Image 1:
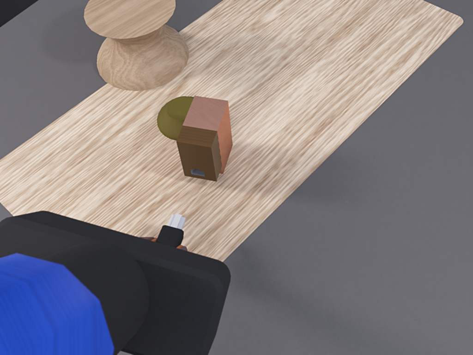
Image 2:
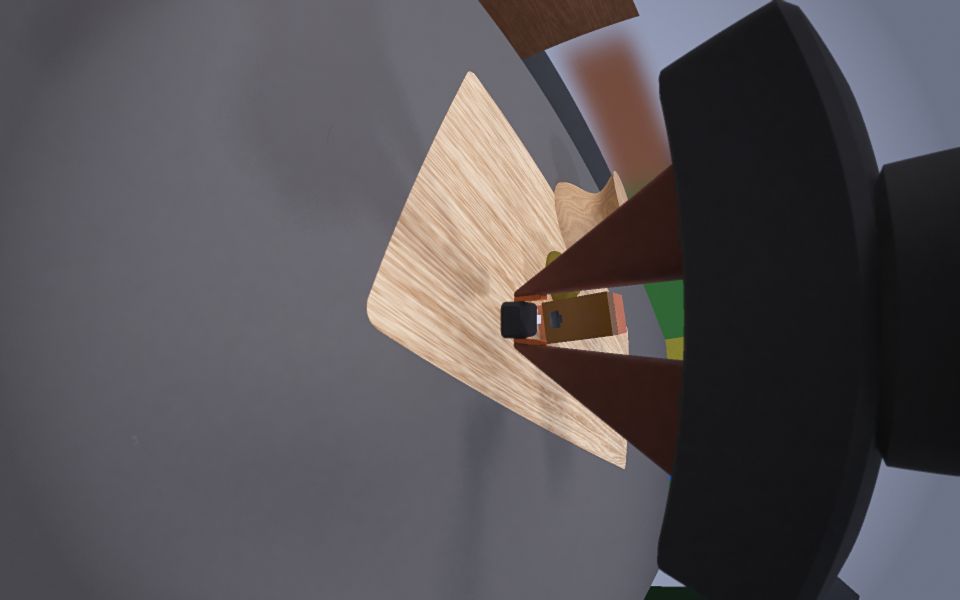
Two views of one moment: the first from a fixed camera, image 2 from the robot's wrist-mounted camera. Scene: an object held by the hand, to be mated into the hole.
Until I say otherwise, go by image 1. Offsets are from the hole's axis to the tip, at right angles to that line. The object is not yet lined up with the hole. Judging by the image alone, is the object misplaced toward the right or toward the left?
Toward the left
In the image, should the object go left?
No
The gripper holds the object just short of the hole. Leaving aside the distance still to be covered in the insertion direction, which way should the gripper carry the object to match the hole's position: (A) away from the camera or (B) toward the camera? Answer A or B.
A
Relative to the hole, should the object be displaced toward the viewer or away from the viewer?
Away from the viewer
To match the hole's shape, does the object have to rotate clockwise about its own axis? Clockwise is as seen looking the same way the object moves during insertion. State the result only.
No
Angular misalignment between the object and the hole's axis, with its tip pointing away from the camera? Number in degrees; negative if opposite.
+12
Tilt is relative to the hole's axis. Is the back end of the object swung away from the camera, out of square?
No
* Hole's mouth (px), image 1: [197, 172]
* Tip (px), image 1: [178, 218]
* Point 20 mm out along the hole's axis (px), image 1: [190, 191]
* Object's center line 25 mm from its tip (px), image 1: [169, 241]
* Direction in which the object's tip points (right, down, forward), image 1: [0.22, -0.68, 0.70]
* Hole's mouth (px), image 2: [554, 319]
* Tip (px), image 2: [531, 319]
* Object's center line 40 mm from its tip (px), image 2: [511, 320]
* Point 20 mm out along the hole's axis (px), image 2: [543, 319]
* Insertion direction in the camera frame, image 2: [0.56, 0.04, 0.83]
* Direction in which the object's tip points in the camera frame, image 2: [0.38, 0.04, 0.93]
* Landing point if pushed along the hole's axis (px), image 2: [563, 318]
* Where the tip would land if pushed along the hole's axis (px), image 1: [196, 168]
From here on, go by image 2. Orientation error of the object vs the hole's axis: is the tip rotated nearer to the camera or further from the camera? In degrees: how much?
Further, 12°
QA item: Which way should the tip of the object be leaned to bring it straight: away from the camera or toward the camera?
The tip should be leaned 12° toward the camera.
